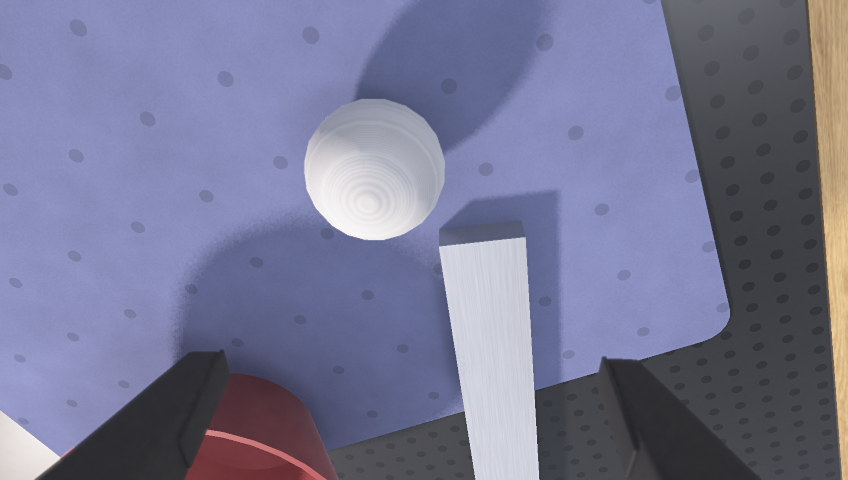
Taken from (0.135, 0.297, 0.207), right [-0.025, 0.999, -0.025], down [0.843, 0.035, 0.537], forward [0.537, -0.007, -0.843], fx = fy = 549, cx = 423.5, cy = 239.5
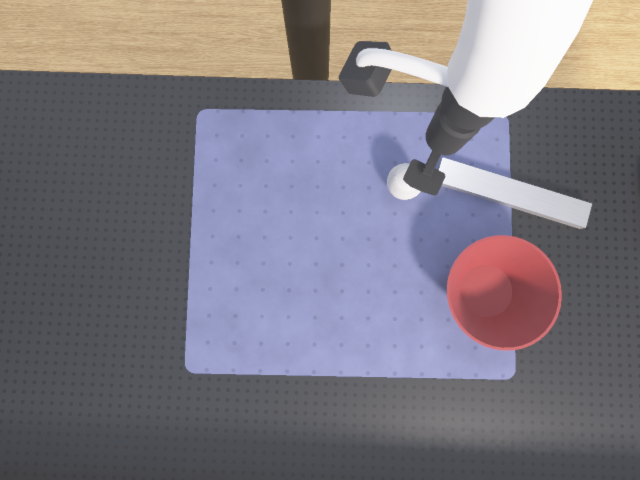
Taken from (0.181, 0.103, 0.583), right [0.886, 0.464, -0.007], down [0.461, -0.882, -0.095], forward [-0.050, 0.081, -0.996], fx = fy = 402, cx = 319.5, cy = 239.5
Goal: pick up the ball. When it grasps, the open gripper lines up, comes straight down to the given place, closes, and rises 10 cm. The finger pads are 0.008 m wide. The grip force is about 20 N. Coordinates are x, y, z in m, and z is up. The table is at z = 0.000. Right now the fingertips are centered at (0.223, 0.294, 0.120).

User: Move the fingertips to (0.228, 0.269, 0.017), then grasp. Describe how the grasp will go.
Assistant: It's held firmly, and lifts cleanly.

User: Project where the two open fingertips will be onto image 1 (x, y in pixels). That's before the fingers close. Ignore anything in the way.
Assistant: (250, 176) and (463, 178)

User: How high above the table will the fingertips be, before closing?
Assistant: 0.017 m
